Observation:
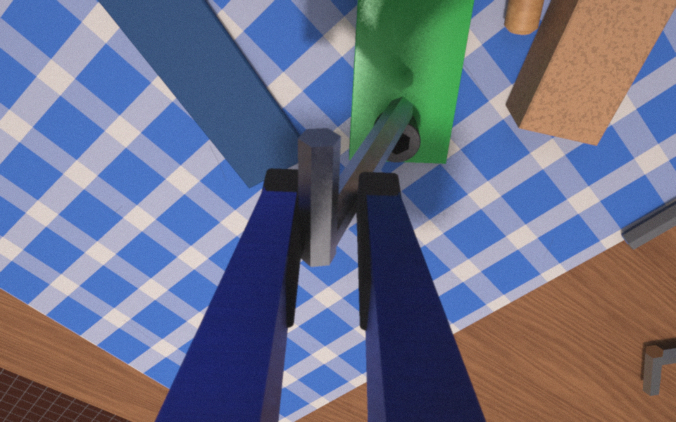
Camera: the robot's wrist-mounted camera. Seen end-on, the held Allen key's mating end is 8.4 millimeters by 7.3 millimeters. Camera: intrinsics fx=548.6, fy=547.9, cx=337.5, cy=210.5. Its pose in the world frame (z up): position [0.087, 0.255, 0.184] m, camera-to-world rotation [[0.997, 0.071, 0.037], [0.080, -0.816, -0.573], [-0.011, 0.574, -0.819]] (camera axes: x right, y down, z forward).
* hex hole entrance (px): (397, 143)
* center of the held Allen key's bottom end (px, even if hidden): (402, 107)
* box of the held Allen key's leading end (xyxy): [392, 97, 412, 117]
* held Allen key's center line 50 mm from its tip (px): (352, 186)
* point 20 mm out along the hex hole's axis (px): (402, 173)
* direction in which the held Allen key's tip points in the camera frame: [0.34, -0.54, 0.77]
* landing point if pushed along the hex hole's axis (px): (401, 103)
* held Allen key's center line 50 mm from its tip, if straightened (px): (419, 192)
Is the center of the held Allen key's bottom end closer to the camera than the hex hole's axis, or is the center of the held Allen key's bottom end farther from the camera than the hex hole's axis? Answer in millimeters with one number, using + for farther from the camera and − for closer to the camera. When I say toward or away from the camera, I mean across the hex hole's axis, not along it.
-14.0
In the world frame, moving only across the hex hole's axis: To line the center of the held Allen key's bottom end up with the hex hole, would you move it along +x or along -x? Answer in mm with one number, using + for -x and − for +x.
-0.9
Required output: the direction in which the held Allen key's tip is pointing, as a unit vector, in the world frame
[0.33, 0.03, -0.94]
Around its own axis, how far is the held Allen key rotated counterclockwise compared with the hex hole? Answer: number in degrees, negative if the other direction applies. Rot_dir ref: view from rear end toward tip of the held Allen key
0
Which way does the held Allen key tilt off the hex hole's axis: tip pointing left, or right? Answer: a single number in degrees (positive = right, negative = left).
+19
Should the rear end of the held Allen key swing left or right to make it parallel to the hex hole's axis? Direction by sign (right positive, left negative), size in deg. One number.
+19
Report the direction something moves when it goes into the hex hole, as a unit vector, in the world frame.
[0.00, 0.00, -1.00]
